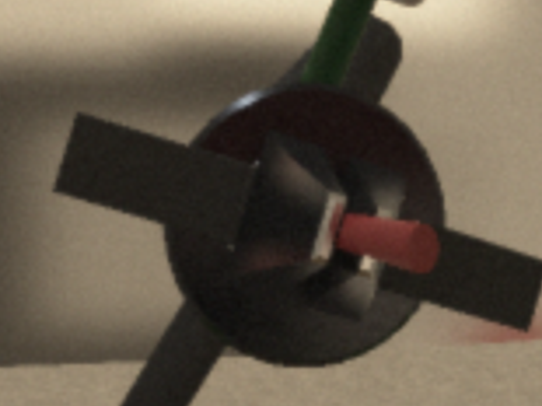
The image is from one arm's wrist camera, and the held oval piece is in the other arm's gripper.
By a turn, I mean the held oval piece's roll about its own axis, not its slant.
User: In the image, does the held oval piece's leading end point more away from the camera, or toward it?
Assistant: toward
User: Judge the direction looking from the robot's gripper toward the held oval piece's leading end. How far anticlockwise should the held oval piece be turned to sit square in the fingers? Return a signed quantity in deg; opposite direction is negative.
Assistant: 16.3
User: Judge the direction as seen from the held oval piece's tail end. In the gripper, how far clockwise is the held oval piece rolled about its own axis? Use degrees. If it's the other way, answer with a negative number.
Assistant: 16.3
